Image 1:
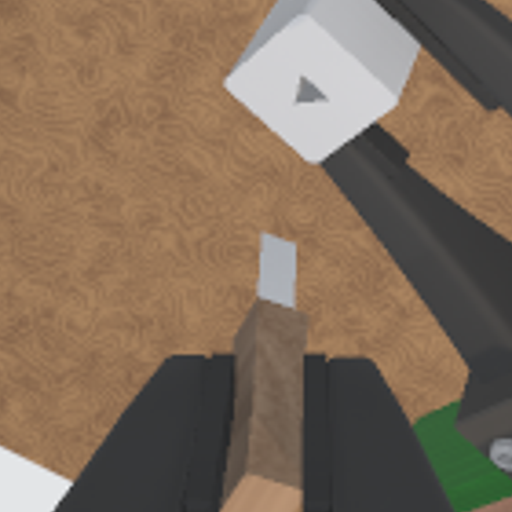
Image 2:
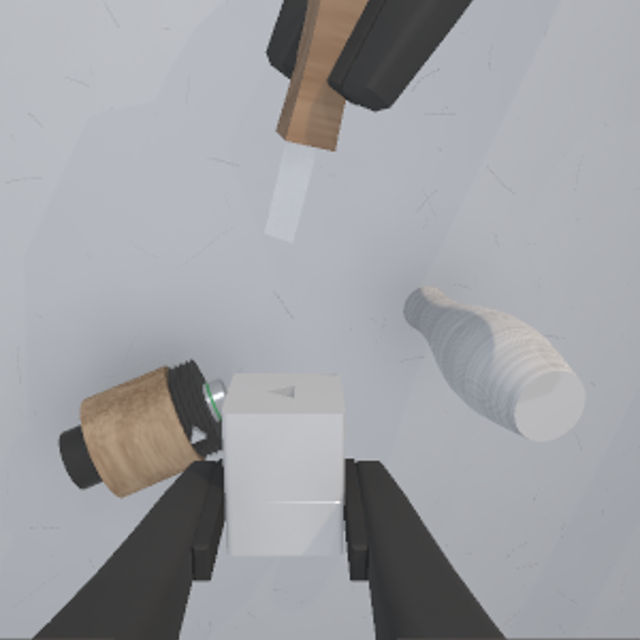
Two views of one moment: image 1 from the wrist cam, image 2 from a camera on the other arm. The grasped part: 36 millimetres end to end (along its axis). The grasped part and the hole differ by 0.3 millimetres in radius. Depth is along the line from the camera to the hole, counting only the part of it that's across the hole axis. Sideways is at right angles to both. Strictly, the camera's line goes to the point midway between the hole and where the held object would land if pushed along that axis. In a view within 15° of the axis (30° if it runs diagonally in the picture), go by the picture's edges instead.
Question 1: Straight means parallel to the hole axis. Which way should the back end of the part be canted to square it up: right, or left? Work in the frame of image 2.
It should be canted left.

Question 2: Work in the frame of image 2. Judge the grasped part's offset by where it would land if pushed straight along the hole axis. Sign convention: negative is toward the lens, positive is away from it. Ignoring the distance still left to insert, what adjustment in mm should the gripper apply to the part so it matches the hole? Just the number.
5.3

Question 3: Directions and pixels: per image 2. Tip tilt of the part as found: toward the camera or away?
As found, the tip is tilted 11° away from the camera.

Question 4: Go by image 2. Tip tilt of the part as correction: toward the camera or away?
As correction, the tip should be tilted 11° toward the camera.

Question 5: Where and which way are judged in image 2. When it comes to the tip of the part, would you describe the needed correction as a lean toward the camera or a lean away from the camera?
Toward
